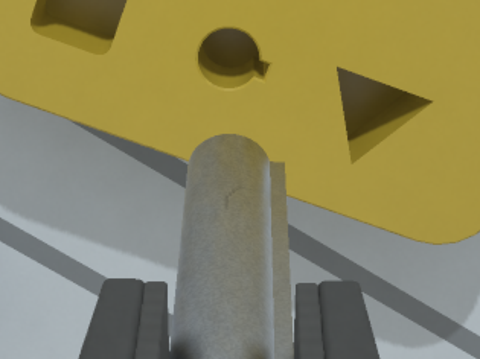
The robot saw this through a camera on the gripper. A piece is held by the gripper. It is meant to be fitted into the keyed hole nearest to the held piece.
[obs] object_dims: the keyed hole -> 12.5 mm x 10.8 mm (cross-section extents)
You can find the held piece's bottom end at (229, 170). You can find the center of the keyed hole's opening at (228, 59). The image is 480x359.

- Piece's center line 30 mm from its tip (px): (224, 311)
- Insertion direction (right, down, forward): [0.01, -0.30, 0.95]
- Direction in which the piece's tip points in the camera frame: [0.01, -0.47, 0.88]
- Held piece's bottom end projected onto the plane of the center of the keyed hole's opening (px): (236, 57)
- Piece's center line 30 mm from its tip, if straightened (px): (223, 265)
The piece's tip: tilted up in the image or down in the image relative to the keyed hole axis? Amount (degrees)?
Up, 11 degrees
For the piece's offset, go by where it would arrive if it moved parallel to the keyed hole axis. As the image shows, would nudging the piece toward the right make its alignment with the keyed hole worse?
Yes
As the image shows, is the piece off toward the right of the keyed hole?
Yes
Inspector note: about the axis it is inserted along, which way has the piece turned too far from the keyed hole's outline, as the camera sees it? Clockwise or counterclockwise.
counterclockwise
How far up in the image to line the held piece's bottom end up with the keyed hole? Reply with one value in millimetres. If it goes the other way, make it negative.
-0.3
